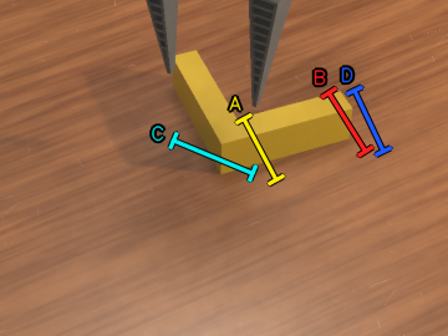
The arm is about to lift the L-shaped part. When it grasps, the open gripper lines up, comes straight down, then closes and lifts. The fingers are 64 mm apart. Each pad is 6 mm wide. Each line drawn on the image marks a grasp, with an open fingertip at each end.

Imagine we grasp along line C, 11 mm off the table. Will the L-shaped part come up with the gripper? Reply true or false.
false
